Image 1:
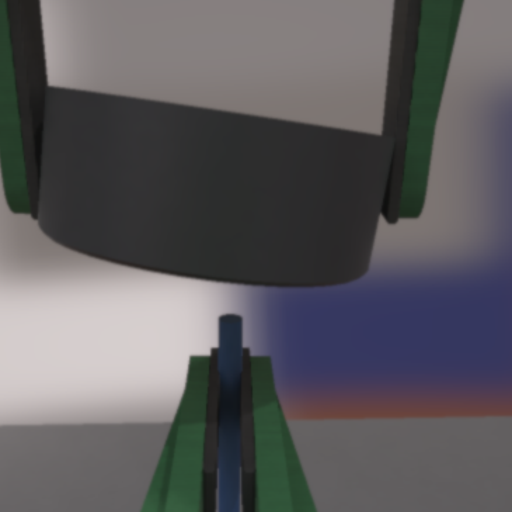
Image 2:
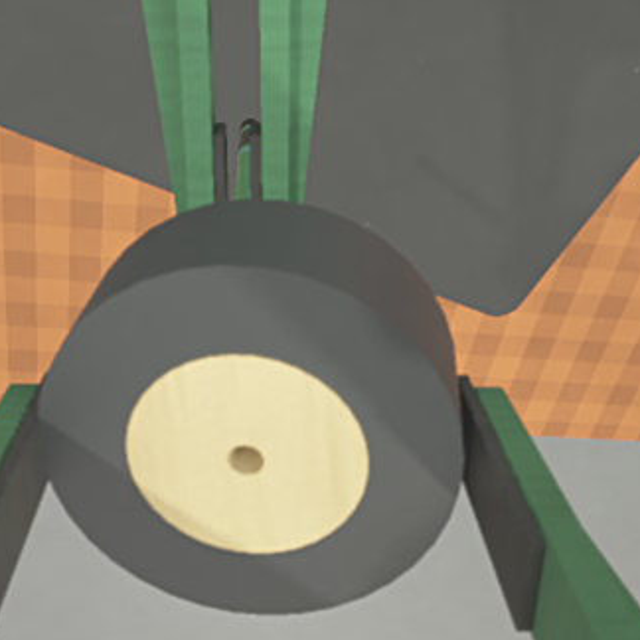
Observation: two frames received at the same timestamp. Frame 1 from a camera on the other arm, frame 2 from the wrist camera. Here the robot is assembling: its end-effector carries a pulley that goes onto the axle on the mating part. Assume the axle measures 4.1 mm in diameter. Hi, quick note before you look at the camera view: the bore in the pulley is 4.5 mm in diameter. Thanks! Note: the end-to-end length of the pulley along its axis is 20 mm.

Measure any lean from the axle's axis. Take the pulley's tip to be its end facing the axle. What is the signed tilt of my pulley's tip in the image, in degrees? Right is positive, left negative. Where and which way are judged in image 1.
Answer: -8°
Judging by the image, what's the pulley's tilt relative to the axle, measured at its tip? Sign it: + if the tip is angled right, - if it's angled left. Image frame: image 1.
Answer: -8°
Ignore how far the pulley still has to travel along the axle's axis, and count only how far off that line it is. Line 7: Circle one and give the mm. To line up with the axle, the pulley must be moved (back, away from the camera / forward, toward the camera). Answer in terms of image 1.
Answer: Back, away from the camera, 1.9 mm
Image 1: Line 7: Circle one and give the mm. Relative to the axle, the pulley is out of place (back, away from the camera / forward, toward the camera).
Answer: Forward, toward the camera, 1.9 mm
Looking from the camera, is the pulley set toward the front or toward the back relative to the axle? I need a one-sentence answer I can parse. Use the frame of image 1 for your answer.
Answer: It is set toward the front.
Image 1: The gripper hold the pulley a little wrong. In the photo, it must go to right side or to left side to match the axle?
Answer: Right side
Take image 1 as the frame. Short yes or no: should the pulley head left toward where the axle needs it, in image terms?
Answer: No
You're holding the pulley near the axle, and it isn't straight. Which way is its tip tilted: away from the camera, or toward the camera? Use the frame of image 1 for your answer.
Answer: toward
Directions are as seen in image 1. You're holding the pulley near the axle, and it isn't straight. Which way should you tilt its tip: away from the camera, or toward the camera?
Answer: away
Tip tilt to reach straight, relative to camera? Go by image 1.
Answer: 6° away from the camera.
